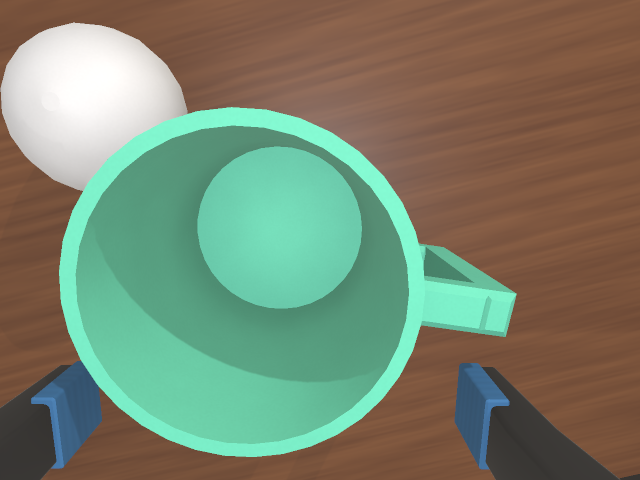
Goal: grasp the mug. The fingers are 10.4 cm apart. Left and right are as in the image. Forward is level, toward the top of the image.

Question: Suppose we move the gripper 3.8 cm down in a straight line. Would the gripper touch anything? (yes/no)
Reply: no
